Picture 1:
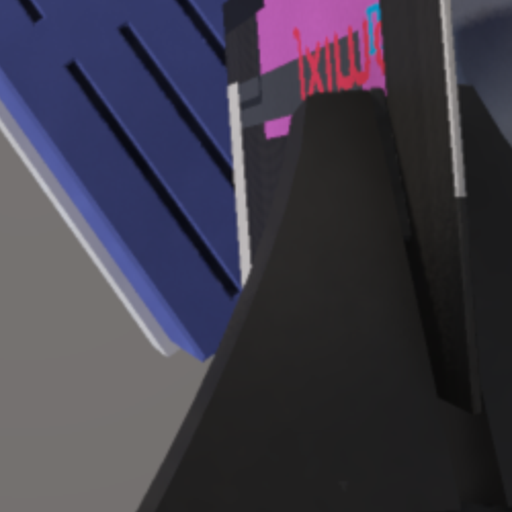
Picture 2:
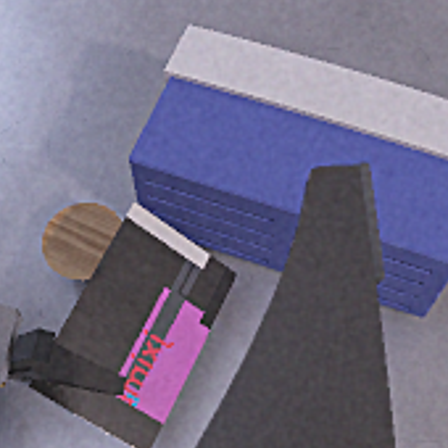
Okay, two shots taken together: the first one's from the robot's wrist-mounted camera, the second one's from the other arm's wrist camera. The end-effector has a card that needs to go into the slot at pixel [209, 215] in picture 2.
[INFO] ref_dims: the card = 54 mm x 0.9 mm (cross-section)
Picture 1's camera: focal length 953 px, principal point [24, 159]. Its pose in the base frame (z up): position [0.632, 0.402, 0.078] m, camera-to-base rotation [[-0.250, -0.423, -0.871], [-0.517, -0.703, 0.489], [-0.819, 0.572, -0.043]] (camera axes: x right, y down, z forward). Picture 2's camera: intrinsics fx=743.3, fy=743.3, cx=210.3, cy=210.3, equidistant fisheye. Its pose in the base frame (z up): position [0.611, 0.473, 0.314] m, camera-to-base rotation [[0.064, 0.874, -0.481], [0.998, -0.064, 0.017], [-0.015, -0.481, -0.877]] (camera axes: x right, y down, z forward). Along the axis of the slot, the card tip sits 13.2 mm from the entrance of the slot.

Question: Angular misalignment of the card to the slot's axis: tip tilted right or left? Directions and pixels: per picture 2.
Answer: right
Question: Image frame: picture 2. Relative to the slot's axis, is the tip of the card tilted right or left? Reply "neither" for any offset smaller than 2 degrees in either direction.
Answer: right
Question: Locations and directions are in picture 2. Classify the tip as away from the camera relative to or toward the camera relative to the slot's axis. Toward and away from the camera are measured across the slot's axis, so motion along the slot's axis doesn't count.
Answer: away
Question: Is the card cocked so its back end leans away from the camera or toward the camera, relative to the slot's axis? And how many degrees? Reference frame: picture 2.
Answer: 0 degrees
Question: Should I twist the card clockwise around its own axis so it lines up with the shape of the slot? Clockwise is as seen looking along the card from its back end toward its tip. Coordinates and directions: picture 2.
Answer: no
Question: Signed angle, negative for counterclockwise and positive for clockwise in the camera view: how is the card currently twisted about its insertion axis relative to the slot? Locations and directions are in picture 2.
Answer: 31°
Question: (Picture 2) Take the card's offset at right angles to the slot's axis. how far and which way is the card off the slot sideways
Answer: 4.7 mm left
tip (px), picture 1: [235, 152]
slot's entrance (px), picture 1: [205, 139]
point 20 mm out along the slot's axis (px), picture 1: [225, 126]
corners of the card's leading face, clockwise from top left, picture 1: [222, 12], [227, 12], [247, 294], [242, 294]
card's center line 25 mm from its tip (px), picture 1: [272, 146]
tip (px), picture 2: [186, 238]
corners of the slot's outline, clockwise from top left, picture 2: [149, 195], [271, 234], [270, 237], [149, 197]
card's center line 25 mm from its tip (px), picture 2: [160, 289]
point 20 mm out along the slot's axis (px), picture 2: [191, 256]
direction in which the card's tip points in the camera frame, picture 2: [0.42, -0.79, 0.45]
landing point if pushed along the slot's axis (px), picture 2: [198, 212]
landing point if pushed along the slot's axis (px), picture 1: [221, 159]
